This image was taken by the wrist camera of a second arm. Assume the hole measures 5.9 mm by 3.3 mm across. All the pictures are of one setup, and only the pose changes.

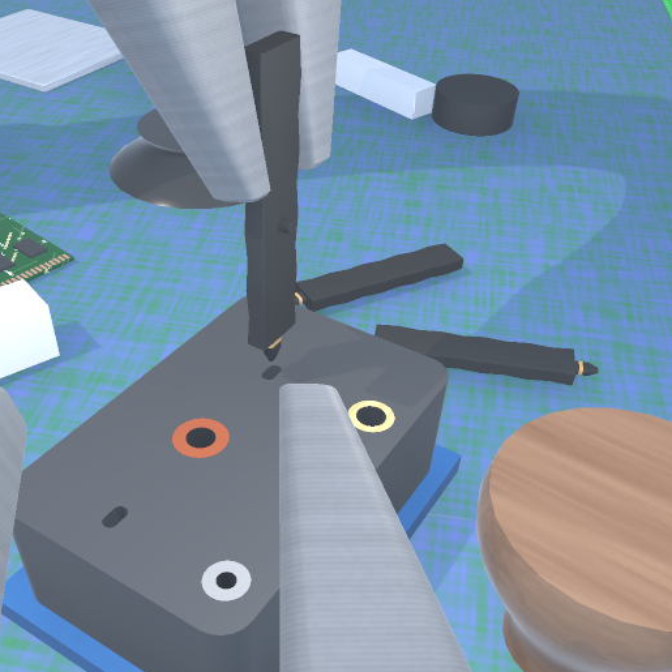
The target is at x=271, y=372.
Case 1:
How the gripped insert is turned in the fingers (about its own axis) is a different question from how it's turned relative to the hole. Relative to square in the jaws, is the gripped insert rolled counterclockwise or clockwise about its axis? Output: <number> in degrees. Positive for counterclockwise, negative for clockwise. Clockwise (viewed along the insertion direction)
4
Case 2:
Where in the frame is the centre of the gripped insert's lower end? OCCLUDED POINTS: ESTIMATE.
x=272, y=359

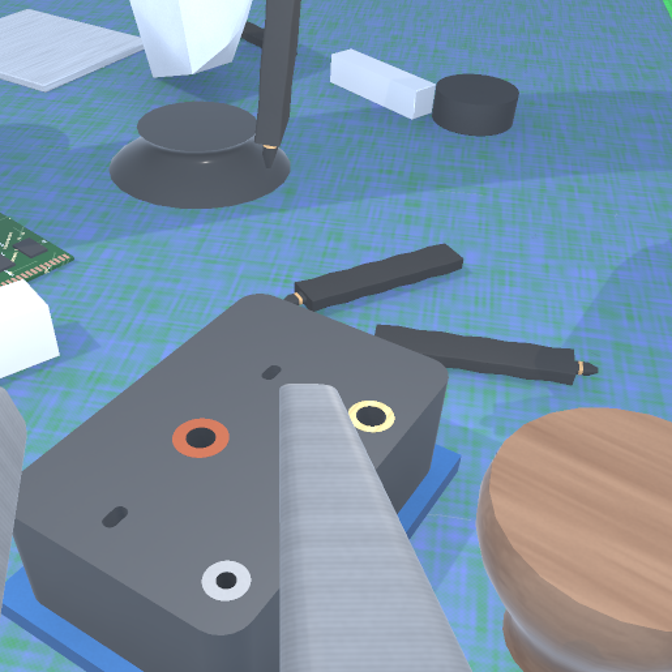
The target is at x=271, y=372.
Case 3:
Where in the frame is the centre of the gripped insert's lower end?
x=268, y=165

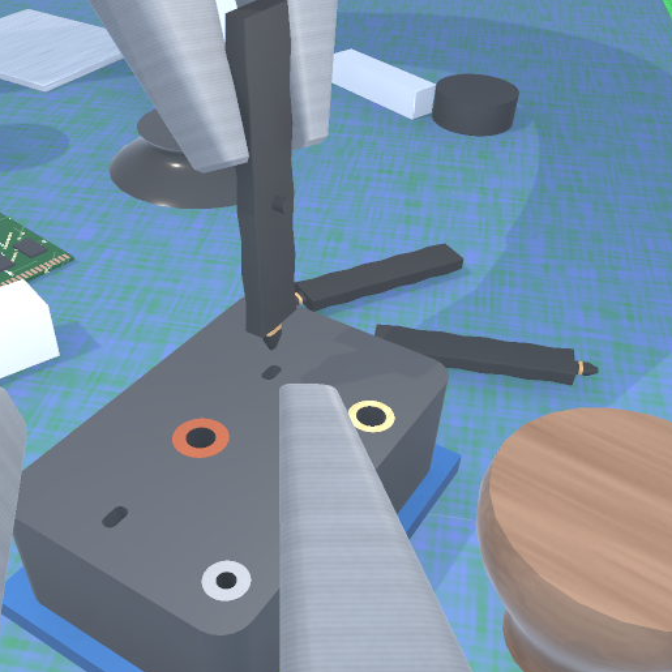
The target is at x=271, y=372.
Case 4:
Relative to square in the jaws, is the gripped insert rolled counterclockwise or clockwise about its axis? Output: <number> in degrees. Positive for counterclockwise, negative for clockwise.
14
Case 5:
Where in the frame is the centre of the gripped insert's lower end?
x=272, y=347

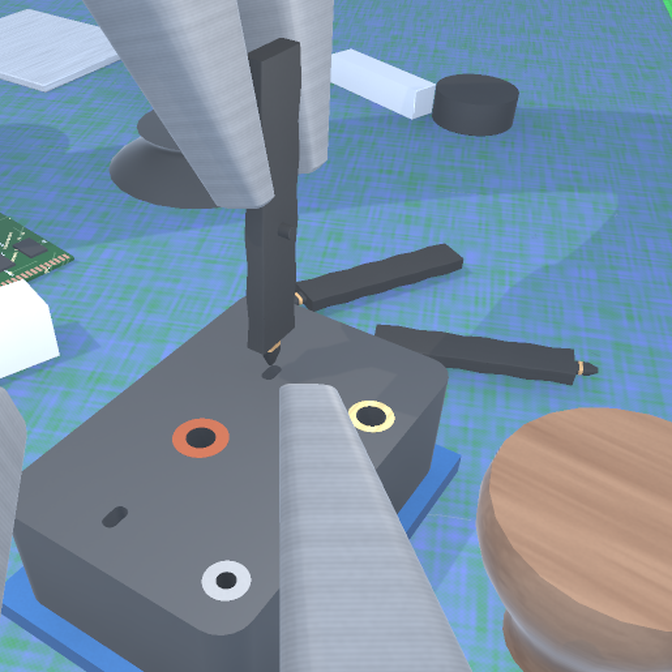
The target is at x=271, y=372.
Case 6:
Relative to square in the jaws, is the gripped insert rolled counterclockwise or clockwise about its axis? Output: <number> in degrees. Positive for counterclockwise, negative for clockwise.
0
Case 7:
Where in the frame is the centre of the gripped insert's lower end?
x=271, y=362

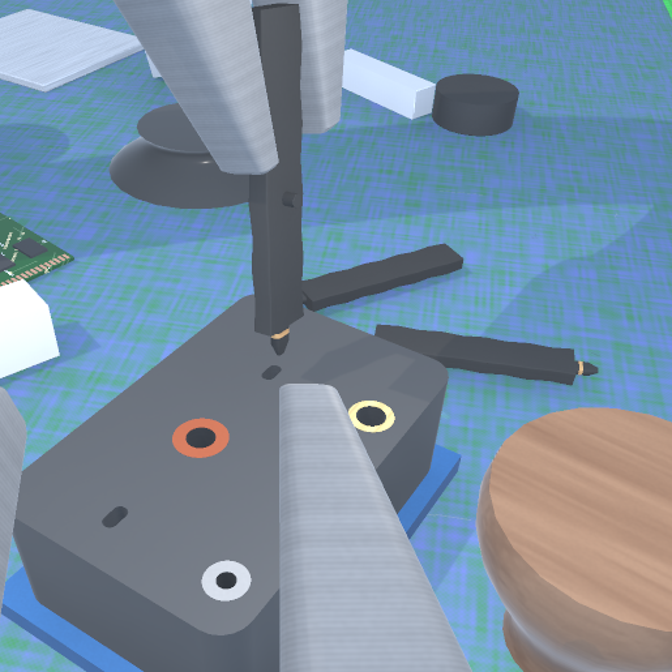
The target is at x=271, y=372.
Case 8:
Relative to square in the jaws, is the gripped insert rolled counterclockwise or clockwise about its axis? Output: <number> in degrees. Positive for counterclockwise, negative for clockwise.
1
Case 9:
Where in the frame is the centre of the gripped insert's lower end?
x=280, y=353

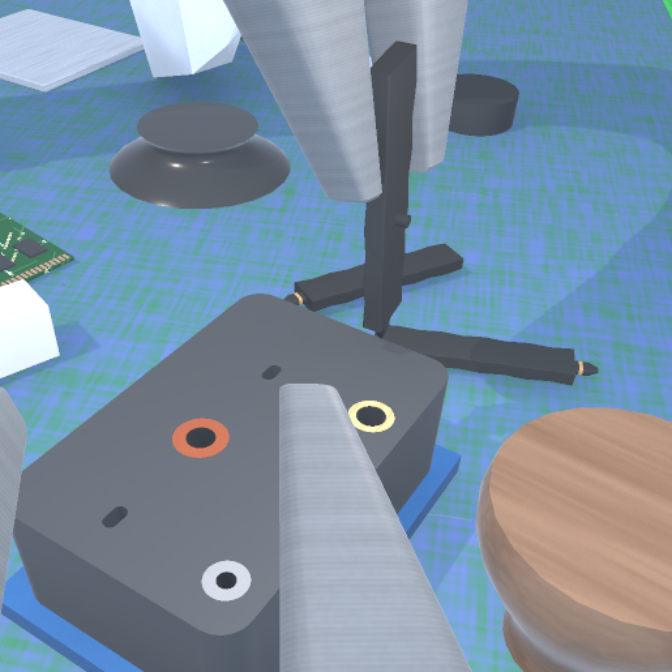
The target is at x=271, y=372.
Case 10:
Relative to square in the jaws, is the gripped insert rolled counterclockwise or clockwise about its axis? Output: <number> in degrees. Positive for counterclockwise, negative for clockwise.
15
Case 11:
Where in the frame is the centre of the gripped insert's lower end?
x=381, y=335

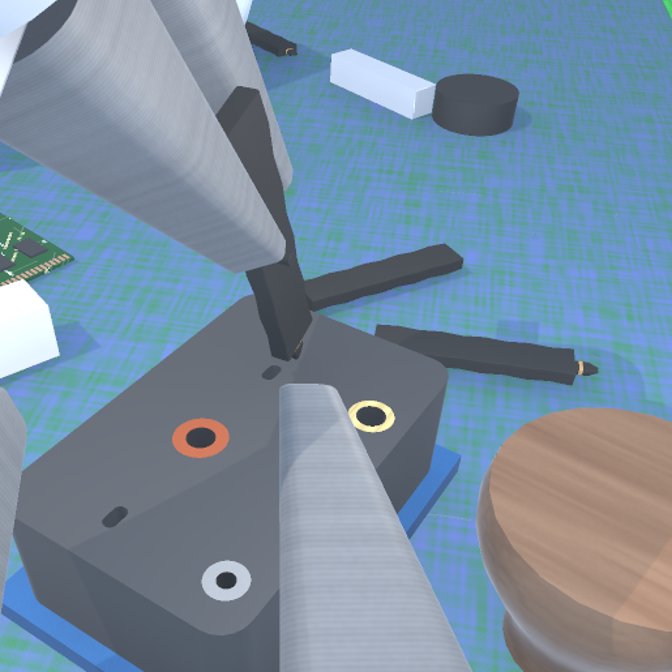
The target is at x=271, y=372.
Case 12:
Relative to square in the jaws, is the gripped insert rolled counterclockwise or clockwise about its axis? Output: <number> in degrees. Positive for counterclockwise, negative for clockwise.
-22
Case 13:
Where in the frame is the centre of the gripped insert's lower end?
x=297, y=356

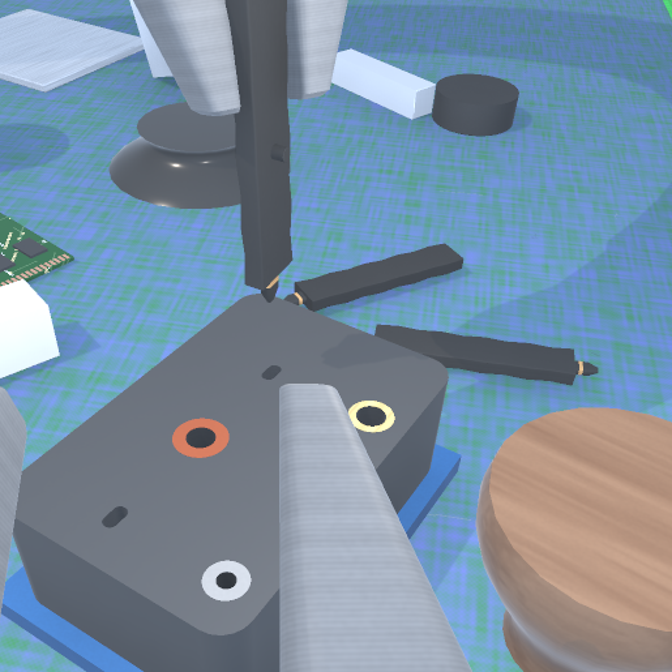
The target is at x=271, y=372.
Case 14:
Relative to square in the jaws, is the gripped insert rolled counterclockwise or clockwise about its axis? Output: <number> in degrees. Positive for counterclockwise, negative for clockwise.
31
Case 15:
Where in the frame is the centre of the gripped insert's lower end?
x=270, y=299
